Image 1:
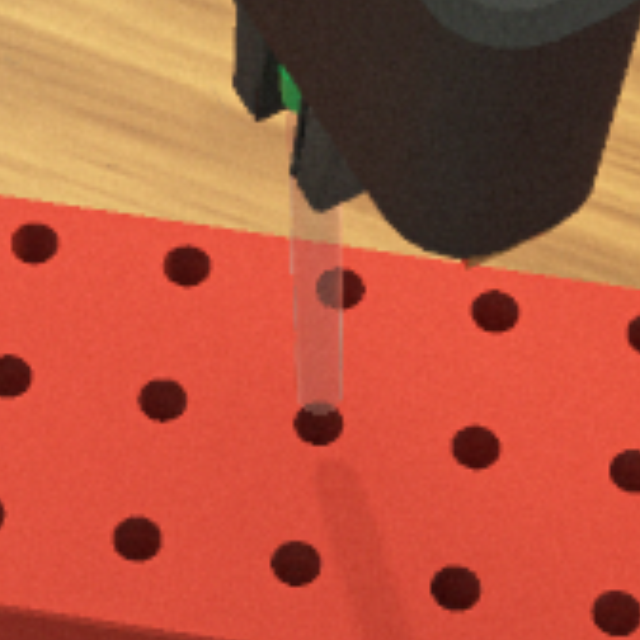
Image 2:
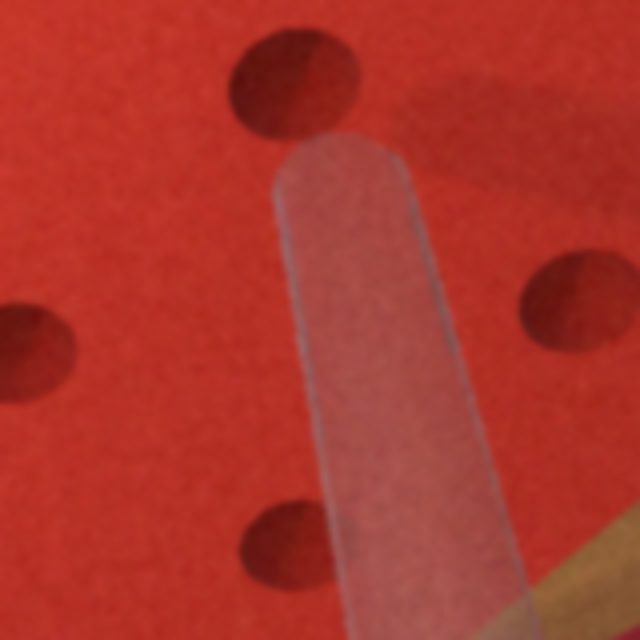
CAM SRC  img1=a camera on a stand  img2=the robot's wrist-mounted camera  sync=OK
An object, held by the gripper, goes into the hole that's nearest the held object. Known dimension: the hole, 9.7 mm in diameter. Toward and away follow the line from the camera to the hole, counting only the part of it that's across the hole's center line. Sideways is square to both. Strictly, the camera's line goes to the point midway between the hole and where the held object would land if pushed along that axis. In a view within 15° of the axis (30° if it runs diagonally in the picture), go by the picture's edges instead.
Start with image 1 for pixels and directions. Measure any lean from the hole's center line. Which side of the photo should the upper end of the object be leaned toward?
The right.

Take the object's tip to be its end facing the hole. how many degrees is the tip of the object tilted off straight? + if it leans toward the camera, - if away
+7°

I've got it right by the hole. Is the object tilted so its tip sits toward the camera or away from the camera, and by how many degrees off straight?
Tip toward the camera, 7°

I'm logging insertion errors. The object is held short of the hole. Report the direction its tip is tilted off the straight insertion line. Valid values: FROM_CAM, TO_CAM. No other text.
TO_CAM
